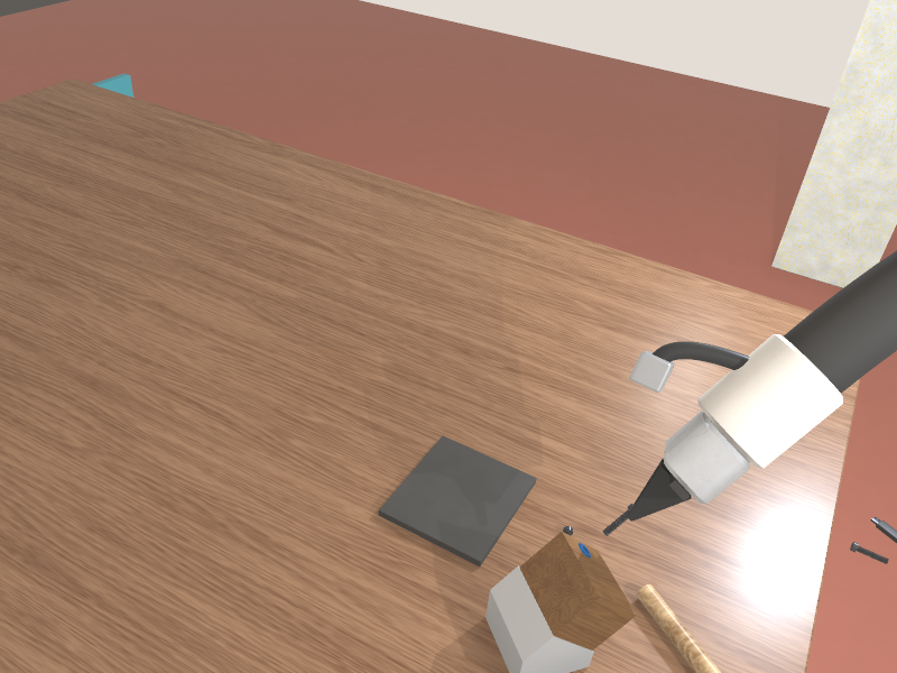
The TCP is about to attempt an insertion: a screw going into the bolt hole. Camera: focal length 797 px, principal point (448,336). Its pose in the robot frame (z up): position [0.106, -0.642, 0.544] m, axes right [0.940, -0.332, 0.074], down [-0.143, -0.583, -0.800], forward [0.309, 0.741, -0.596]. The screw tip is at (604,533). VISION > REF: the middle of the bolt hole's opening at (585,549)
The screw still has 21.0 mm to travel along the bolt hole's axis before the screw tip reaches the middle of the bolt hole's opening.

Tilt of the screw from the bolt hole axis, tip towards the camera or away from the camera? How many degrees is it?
Unclear from this view: probably between 22° towards and 9° away. I'd look again from closer, or from another side.
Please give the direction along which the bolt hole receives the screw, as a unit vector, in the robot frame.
[-0.69, 0.00, -0.72]
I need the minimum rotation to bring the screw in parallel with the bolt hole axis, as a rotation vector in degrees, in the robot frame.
[0, 0, 0]
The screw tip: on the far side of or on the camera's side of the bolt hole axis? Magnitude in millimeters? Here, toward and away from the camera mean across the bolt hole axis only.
Unclear from this view: probably between 10.0 mm to the camera's side and 5.0 mm to the far side. A closer look or another angle would help.
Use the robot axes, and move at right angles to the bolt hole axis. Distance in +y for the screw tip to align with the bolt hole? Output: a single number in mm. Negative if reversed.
0.2
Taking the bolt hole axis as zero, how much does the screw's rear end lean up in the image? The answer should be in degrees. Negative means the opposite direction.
0
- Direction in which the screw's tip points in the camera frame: [-0.70, 0.68, 0.22]
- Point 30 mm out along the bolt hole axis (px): (613,526)
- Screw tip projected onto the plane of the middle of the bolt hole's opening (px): (585,549)
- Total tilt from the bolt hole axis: 0°
